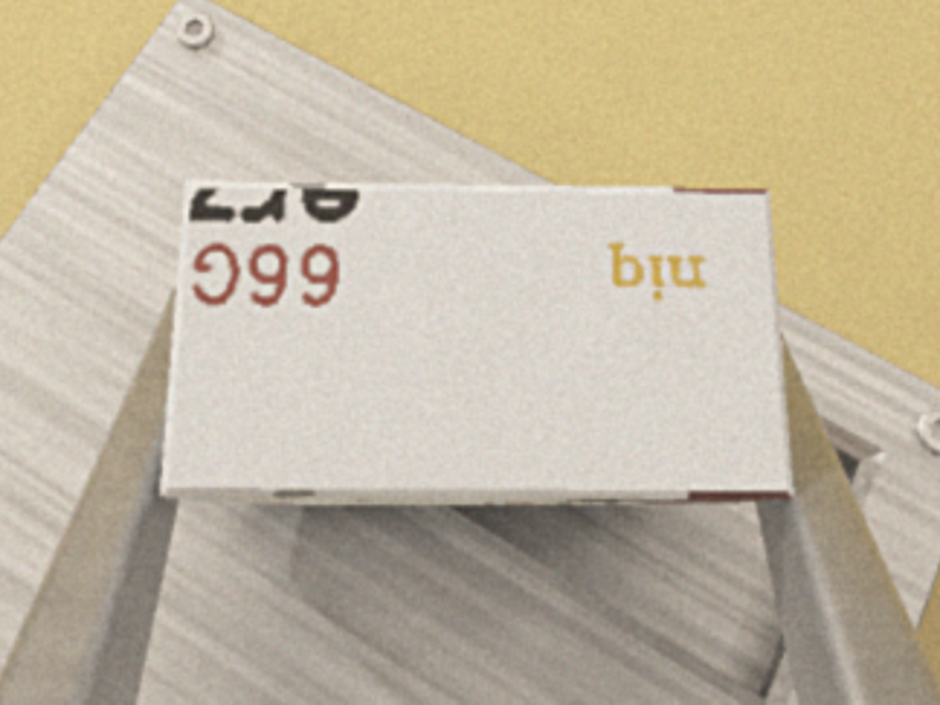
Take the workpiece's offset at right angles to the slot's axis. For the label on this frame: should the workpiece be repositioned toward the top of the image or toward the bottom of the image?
Bottom
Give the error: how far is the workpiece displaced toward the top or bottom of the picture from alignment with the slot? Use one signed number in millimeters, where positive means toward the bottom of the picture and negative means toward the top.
-6 mm
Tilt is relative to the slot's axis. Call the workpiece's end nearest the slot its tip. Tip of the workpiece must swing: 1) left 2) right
2
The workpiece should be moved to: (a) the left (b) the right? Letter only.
b
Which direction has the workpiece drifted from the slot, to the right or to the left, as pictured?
It has drifted to the left.
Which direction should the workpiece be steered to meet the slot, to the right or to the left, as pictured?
It should be steered to the right.
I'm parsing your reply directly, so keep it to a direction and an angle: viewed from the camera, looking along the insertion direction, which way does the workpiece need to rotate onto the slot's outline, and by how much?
clockwise 29°
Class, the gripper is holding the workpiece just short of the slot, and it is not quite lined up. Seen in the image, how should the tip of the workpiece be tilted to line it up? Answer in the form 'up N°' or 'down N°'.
down 9°
